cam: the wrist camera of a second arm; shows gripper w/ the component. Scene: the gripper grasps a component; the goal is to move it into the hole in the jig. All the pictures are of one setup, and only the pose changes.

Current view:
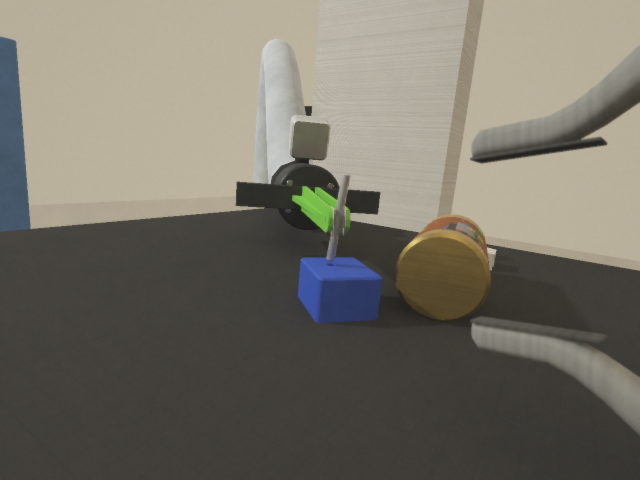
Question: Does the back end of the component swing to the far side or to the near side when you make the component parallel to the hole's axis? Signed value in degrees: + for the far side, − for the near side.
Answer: 1.1
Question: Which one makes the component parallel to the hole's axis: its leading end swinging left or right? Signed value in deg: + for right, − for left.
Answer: 5.4
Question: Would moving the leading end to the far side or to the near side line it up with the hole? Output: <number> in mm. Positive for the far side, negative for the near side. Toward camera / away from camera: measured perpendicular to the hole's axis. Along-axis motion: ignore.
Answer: 0
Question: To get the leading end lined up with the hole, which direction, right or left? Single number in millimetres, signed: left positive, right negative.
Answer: -1
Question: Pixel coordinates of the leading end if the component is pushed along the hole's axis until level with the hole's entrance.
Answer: (329, 264)
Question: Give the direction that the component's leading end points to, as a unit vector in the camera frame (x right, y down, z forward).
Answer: [-0.17, 0.96, 0.23]
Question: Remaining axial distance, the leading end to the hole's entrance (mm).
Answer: 2 mm

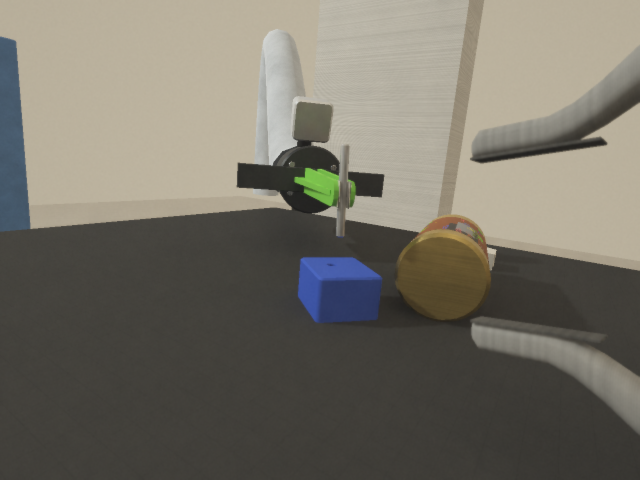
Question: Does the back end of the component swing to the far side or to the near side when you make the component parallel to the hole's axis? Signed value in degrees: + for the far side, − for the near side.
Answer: -0.1
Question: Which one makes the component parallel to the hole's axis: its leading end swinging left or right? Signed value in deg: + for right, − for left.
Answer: -2.0
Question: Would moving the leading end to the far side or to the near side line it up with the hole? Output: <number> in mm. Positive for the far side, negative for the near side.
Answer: 4
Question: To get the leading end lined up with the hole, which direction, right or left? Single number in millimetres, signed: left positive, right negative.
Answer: 3
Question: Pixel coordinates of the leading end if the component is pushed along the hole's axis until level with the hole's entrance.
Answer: (337, 267)
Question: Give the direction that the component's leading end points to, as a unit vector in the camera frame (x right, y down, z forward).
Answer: [-0.05, 0.98, 0.20]
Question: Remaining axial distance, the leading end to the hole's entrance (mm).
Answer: 17 mm

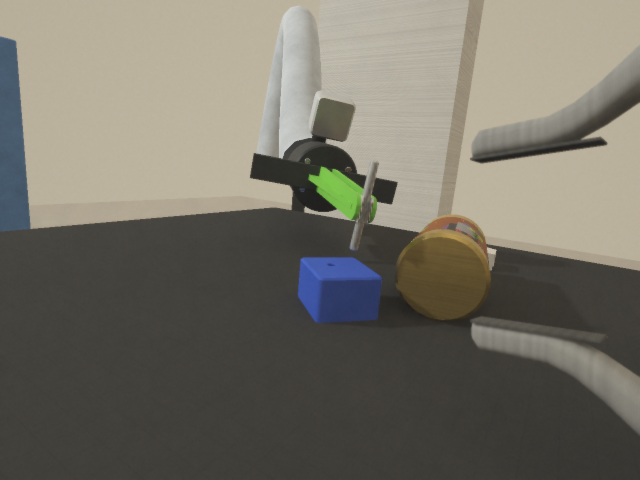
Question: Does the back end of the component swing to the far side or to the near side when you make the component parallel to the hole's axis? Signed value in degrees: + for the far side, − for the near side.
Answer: 2.5
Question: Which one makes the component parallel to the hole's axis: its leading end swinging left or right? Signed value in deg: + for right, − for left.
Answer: 7.5
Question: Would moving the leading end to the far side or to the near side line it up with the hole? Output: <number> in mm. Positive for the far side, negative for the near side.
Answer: 4
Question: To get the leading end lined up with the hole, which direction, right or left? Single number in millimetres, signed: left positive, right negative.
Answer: 11
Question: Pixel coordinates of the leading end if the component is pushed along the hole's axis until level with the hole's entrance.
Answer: (351, 268)
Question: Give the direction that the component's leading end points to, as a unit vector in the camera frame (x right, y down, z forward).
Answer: [-0.21, 0.94, 0.25]
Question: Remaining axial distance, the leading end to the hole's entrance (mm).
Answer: 10 mm

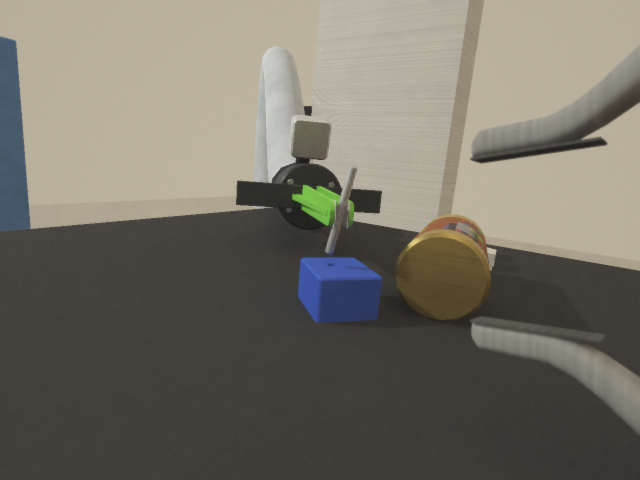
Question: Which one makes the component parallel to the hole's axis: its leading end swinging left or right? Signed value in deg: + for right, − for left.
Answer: 10.5
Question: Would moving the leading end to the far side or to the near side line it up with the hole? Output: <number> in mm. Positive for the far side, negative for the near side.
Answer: 3
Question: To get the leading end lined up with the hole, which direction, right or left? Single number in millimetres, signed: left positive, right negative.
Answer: -2
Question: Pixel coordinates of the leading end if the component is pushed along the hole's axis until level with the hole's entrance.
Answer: (327, 265)
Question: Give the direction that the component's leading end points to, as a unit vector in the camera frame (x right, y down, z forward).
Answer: [-0.26, 0.94, 0.20]
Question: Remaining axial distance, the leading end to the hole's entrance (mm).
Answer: 7 mm

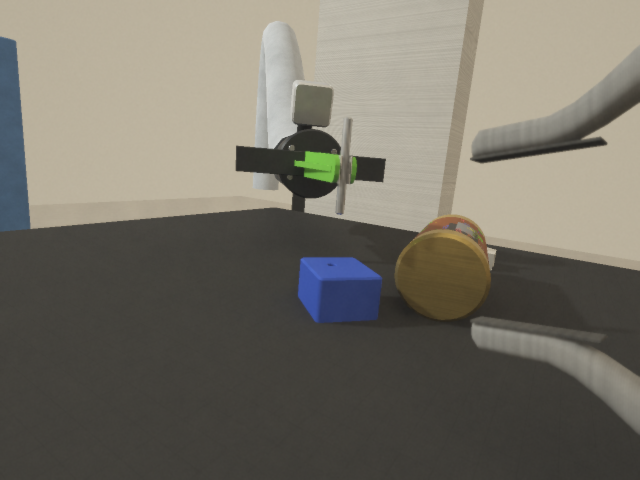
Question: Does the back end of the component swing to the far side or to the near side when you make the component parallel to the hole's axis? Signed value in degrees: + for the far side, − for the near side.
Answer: 0.0
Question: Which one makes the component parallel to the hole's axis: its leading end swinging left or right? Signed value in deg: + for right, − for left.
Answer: 0.0
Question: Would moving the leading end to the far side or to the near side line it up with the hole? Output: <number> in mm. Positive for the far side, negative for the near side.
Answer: 7
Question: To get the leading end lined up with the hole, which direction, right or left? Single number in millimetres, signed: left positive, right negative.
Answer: 2
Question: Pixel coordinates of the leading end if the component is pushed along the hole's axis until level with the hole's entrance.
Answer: (334, 268)
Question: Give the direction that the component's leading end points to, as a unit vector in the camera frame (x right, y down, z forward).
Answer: [-0.08, 0.98, 0.21]
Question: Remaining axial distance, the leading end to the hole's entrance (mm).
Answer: 30 mm
